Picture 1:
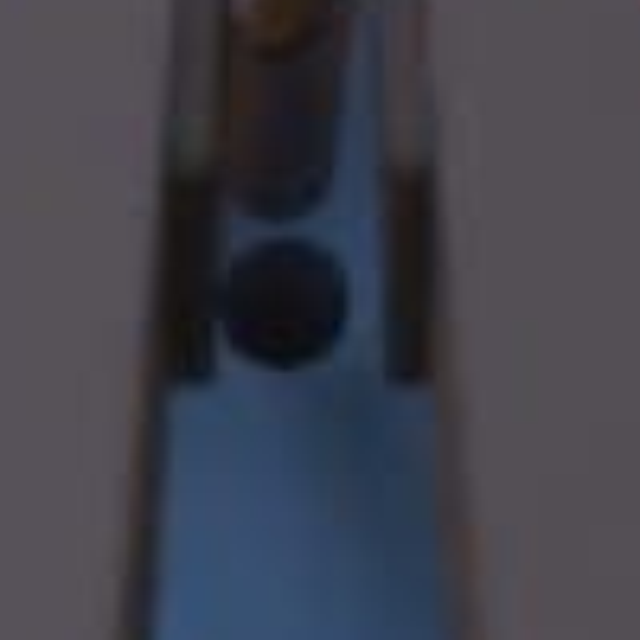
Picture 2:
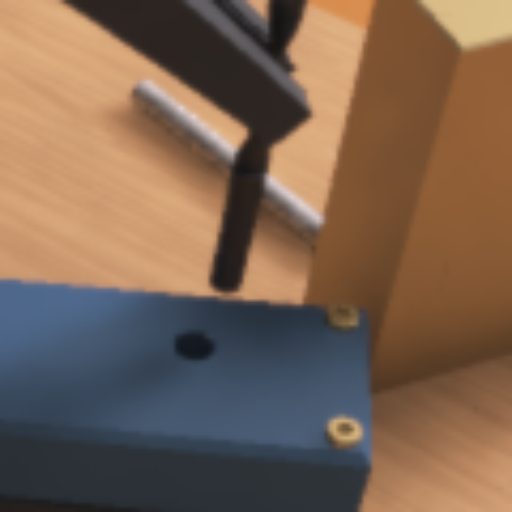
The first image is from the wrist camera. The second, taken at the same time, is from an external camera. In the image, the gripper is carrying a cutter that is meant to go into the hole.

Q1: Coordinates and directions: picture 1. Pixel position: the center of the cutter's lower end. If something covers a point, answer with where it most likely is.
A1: [276, 170]

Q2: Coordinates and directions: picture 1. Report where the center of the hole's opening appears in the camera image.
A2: [283, 303]

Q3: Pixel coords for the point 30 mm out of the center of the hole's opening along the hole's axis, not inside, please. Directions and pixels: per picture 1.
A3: [280, 169]

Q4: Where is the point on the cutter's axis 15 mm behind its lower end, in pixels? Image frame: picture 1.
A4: [282, 86]

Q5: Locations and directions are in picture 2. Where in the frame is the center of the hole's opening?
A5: [194, 345]

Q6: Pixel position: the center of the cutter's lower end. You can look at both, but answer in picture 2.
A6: [224, 284]

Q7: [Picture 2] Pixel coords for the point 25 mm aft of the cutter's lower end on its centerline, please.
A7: [247, 180]

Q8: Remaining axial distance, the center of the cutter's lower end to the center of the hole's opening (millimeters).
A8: 14.9 mm

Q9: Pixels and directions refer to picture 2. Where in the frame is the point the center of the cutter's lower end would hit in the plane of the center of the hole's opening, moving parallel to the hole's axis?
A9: [214, 342]

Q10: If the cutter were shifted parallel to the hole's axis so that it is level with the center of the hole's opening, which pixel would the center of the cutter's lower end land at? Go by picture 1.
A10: [278, 237]

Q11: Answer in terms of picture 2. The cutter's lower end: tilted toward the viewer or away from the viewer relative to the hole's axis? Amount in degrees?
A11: 1 degree away

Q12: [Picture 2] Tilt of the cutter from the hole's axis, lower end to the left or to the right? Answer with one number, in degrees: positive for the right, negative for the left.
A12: -1

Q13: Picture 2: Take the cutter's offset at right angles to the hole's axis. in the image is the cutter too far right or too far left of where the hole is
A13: too far right

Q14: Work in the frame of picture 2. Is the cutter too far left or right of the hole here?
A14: right

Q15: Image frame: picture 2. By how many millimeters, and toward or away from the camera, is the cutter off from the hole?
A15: 1.6 mm away from the camera.

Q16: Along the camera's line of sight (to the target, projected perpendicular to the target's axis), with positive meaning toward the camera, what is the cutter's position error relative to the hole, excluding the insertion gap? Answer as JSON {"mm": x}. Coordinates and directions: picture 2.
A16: {"mm": -1.6}
